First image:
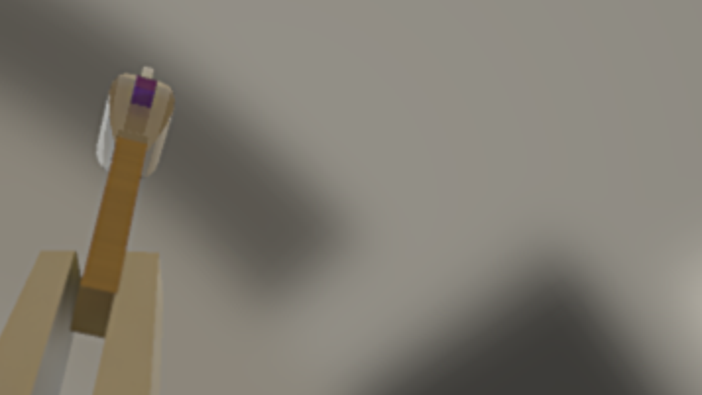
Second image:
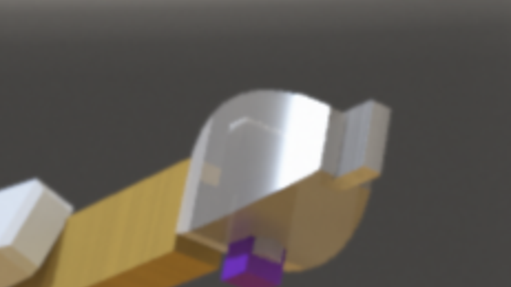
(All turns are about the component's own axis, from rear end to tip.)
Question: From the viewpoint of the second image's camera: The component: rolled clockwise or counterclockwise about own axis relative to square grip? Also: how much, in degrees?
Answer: counterclockwise, 17.0 deg
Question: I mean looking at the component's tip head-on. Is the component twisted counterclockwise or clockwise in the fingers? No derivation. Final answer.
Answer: counterclockwise
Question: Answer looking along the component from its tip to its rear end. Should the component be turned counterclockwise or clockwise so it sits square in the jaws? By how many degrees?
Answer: clockwise, 17.0 deg
